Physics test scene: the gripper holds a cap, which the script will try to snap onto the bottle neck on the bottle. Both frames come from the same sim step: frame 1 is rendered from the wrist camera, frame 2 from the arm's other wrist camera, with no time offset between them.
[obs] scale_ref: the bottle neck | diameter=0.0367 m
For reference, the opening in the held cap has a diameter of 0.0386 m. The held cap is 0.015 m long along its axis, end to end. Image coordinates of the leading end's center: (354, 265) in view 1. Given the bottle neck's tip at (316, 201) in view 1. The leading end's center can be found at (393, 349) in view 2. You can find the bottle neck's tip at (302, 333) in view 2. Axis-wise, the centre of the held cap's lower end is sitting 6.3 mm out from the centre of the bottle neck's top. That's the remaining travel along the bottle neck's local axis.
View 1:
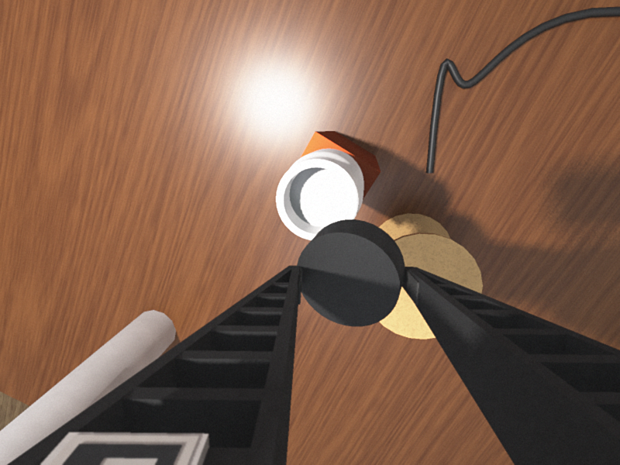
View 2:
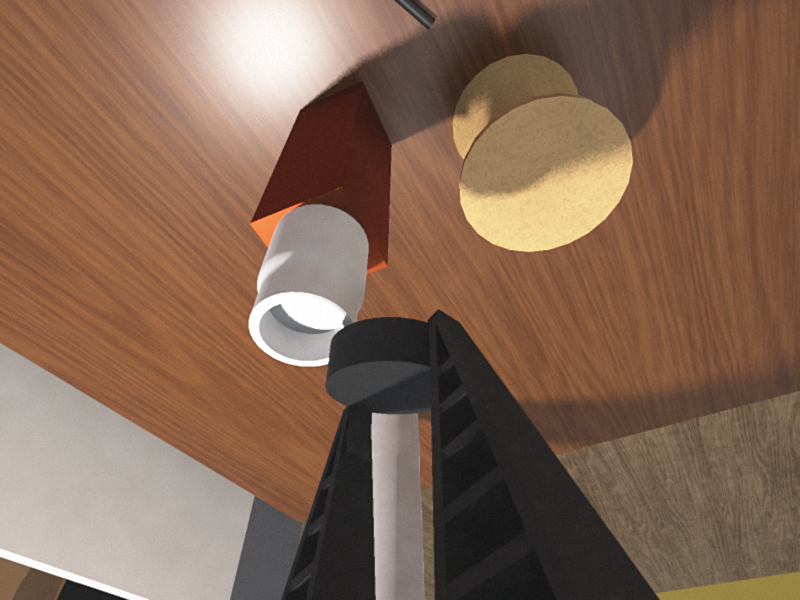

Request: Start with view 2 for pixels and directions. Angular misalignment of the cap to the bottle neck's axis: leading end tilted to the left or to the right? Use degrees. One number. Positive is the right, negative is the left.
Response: -1

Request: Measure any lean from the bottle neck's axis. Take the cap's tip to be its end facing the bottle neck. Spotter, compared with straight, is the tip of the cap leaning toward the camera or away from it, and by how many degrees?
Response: Toward the camera, 14°

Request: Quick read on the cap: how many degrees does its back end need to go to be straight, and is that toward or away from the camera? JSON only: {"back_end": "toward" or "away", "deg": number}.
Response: {"back_end": "toward", "deg": 14}
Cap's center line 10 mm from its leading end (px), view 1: (348, 275)
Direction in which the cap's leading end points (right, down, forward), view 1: [0.35, -0.38, 0.86]
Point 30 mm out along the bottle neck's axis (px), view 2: (286, 405)
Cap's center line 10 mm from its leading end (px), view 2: (392, 376)
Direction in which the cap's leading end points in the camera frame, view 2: [0.02, -0.83, 0.56]
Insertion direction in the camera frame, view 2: [0.00, -0.67, 0.74]
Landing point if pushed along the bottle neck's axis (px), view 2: (393, 336)
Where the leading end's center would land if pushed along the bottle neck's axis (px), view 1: (355, 260)
